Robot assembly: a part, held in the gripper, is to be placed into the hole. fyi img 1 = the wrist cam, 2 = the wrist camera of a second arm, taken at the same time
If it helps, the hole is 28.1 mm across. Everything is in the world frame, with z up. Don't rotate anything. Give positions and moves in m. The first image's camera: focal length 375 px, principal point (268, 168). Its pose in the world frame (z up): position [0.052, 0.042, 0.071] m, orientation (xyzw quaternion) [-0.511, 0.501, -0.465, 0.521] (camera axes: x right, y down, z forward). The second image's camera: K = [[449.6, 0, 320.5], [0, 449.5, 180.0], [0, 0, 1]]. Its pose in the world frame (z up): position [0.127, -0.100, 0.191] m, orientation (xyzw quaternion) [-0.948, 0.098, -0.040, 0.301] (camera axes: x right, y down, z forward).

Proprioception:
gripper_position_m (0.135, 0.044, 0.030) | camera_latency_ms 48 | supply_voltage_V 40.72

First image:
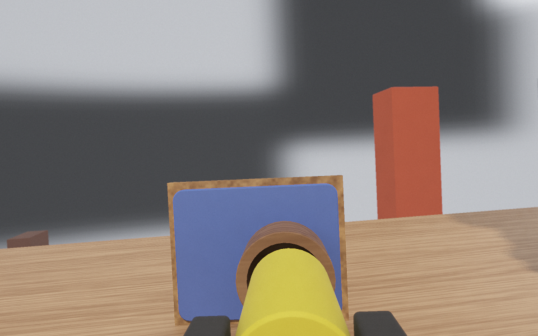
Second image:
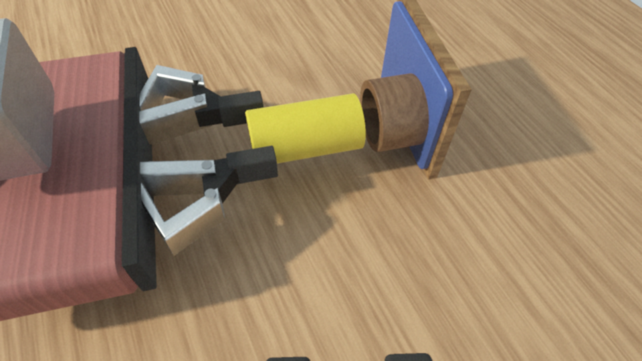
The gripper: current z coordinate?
0.030
